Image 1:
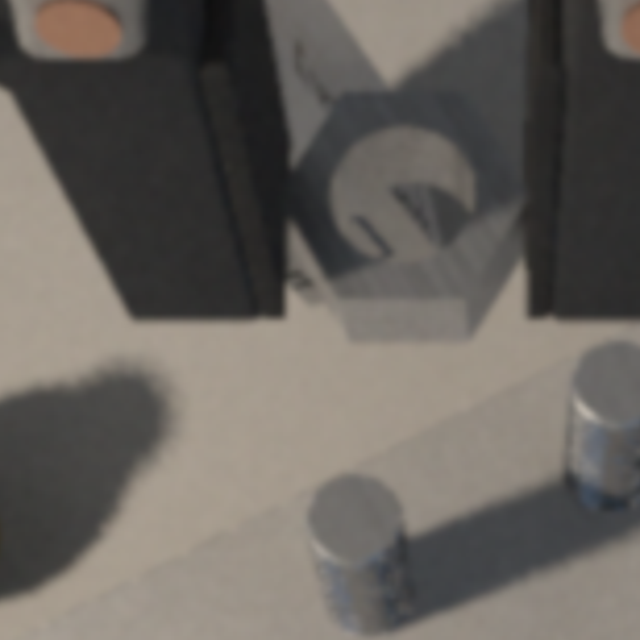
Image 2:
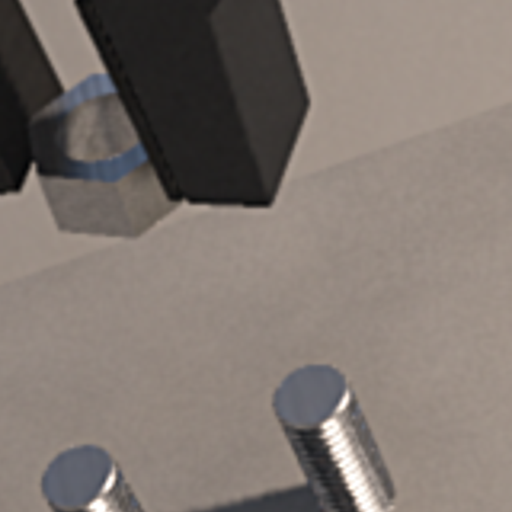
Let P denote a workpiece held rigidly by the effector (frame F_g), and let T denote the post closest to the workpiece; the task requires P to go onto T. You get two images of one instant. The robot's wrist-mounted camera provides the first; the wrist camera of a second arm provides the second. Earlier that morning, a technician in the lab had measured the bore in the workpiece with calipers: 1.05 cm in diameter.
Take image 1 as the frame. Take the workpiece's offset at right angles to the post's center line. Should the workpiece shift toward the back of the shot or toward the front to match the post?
Toward the front

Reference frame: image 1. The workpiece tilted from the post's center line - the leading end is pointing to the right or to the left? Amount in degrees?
Right, 3 degrees

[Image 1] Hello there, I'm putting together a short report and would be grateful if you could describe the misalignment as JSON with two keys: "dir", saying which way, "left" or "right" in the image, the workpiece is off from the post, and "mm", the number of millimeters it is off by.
{"dir": "right", "mm": 8}

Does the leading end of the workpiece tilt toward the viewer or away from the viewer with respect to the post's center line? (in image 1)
Away

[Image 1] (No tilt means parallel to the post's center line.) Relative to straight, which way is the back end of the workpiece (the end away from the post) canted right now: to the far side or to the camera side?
Camera side

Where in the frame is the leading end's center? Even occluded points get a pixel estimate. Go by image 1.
[411, 245]

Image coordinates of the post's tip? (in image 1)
[353, 518]

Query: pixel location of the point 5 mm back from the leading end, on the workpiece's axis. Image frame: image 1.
[406, 216]

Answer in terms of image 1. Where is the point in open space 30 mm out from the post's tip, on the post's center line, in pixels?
[327, 380]

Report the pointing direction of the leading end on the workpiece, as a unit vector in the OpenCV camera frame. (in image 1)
[0.03, 0.16, 0.99]

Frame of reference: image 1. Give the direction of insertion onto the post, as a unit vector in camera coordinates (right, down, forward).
[0.00, 0.25, 0.97]

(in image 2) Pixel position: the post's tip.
[310, 394]

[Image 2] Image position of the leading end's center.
[125, 184]

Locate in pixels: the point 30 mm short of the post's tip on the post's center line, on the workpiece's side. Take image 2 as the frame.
[238, 235]

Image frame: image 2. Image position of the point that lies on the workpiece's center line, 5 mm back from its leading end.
[112, 150]

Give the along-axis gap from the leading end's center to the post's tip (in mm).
44 mm

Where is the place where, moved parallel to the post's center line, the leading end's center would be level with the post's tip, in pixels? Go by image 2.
[242, 420]

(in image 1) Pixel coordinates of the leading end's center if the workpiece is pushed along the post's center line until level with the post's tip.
[431, 474]
